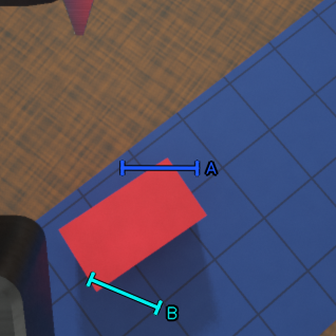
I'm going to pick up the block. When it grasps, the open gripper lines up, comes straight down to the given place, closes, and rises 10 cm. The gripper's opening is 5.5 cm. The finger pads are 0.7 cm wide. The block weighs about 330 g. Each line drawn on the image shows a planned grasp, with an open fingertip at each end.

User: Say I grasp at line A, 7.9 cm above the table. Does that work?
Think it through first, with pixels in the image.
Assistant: Open fingertips: (122, 167) and (197, 168)
Way in: clear.
Between the pads: nothing. They close 0.4 cm short of it.
Answer: No
